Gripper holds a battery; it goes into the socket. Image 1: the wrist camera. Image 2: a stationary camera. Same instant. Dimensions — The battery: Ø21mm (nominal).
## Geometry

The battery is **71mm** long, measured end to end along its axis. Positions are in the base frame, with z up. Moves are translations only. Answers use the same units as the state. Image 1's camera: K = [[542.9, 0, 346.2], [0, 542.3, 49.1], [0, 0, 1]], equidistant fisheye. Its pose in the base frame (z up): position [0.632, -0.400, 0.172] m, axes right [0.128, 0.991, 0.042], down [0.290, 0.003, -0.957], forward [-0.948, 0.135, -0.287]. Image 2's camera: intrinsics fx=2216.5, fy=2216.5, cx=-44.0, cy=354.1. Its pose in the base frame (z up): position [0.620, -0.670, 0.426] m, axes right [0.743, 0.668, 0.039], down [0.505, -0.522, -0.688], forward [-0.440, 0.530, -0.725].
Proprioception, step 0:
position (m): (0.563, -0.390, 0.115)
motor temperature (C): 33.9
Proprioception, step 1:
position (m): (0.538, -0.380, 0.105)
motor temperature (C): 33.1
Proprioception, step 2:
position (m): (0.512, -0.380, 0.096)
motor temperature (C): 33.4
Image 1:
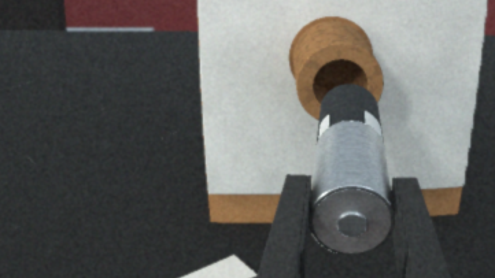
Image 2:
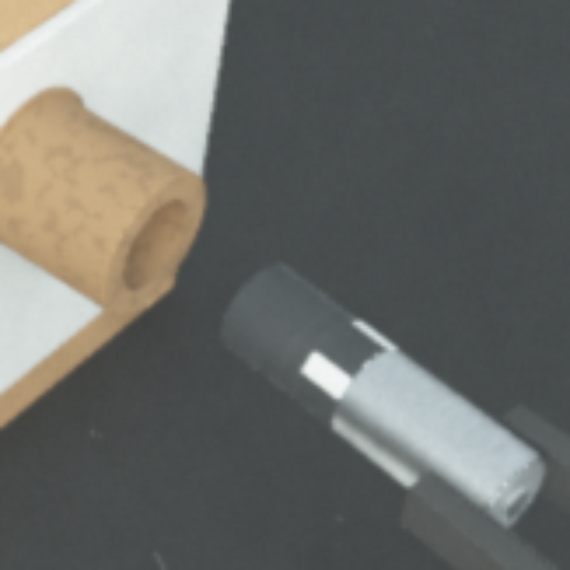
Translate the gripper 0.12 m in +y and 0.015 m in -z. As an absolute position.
(0.512, -0.260, 0.081)
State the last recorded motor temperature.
33.4 C
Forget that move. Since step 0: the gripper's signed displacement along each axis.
(-0.051, 0.010, -0.019)
